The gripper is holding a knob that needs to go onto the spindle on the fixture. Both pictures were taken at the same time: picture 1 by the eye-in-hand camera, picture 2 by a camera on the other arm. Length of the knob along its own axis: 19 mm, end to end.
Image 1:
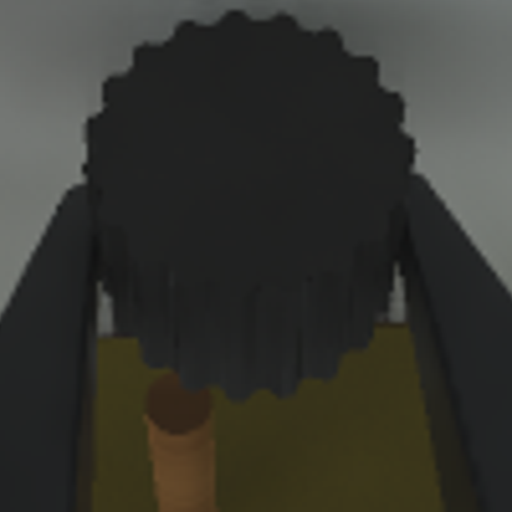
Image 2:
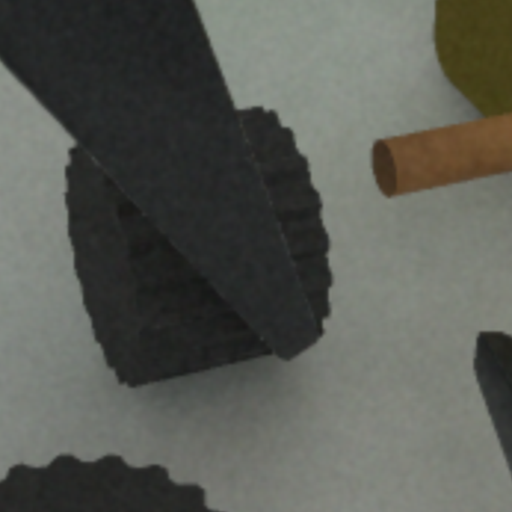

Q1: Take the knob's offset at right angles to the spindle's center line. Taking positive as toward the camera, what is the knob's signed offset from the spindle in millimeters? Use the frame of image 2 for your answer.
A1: -10 mm
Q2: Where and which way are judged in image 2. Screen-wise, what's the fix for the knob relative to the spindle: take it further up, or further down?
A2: Take it further up on the screen.
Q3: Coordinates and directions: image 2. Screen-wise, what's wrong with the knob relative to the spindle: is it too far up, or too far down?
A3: It's too far down on the screen.
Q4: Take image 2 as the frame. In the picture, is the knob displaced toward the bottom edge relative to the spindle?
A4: Yes
